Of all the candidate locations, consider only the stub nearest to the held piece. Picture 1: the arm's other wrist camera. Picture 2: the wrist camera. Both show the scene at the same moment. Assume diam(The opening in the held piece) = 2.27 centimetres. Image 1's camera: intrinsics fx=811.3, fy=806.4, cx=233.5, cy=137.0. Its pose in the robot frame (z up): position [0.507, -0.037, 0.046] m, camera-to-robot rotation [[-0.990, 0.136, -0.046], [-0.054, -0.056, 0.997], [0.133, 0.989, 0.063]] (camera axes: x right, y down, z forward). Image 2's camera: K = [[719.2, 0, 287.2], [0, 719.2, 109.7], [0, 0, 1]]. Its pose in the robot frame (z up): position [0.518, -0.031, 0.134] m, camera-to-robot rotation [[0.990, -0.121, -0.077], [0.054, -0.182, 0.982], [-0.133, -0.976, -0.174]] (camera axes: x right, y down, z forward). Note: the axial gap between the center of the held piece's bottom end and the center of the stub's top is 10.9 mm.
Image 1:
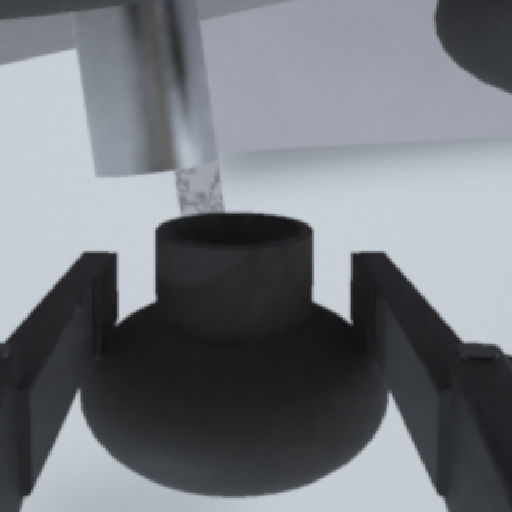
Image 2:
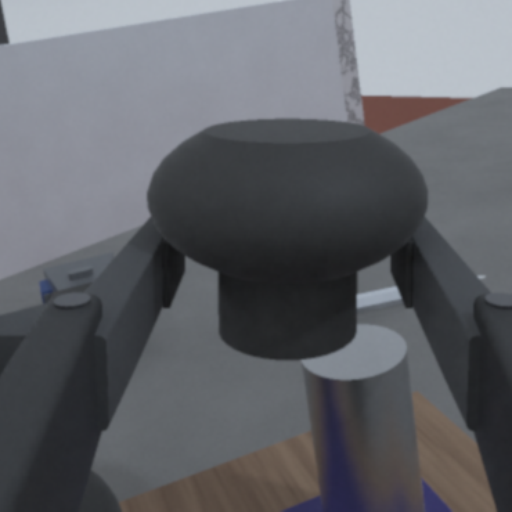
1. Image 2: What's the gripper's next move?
Swing the held piece's tail end 8° left and 3° towards the camera, pivoting on its leading end. Shift the held piece 12.3 mm right and 8.8 mm away from the camera. Then push it straight on.
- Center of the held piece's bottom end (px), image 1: x=234, y=227
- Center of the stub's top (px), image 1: x=157, y=167
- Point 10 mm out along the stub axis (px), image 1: x=165, y=222
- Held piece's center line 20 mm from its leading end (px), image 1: x=234, y=343
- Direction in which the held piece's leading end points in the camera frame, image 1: [0.00, -0.99, -0.12]
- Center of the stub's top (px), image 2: x=353, y=350
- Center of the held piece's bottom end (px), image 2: x=287, y=329
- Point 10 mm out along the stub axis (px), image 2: x=347, y=305
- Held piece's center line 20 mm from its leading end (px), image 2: x=287, y=227
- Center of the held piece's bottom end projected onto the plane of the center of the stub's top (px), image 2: x=295, y=381
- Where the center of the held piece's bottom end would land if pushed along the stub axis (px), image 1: x=225, y=162

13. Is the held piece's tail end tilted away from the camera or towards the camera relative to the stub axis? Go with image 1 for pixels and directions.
Away

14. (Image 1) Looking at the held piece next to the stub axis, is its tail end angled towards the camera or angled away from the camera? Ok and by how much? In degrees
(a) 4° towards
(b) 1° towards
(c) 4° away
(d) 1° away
c

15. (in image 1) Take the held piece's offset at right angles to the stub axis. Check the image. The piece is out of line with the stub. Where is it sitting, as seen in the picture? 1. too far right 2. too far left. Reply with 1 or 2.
1

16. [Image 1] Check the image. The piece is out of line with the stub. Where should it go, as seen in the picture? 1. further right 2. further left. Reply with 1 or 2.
2
